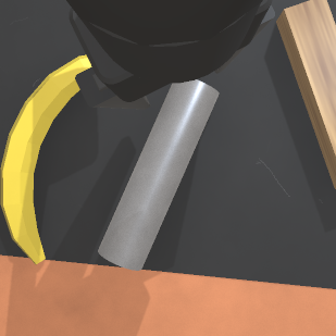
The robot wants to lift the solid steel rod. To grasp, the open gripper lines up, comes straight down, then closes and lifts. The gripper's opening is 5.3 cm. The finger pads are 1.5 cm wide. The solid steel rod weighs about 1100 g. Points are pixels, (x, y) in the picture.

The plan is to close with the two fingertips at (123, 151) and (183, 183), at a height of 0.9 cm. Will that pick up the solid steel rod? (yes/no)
yes
